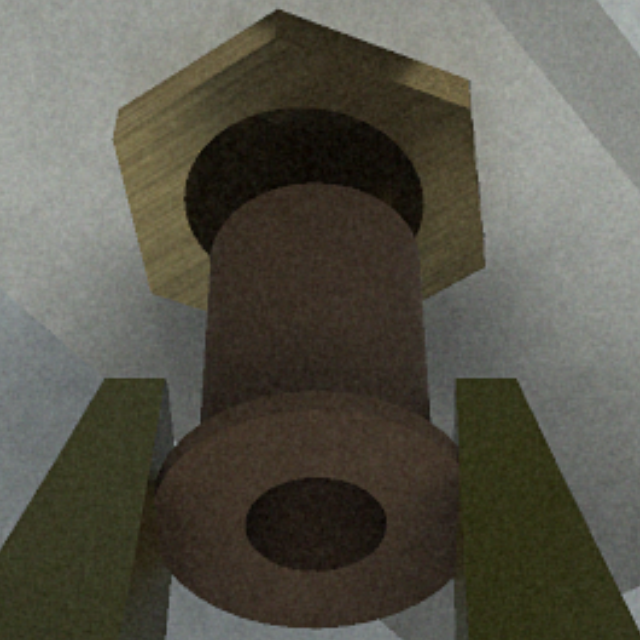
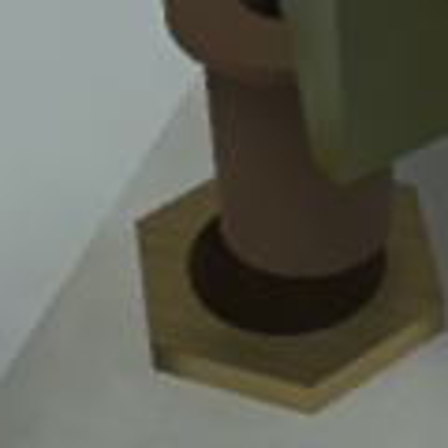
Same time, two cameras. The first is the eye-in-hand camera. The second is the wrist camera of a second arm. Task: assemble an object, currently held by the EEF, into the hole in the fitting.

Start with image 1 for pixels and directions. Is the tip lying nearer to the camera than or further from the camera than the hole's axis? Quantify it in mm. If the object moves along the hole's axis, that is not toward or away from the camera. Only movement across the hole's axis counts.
4 mm further

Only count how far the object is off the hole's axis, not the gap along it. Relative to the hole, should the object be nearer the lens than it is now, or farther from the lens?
Nearer

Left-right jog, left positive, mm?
1 mm

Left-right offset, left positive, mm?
-1 mm

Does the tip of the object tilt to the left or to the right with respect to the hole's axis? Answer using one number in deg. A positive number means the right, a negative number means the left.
-2

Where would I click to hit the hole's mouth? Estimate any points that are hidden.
(304, 204)

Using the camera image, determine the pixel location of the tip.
(315, 264)

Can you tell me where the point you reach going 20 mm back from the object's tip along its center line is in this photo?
(315, 421)

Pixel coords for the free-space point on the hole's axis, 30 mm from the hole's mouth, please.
(290, 438)

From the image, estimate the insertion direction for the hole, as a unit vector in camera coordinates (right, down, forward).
[0.00, -0.62, 0.78]

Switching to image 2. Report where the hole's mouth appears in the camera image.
(286, 261)

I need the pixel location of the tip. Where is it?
(307, 215)

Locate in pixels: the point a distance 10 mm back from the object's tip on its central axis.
(303, 147)

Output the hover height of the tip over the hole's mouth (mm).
4

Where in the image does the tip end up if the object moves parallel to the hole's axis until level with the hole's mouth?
(308, 242)

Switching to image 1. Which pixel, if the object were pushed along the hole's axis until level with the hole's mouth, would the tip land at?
(316, 234)
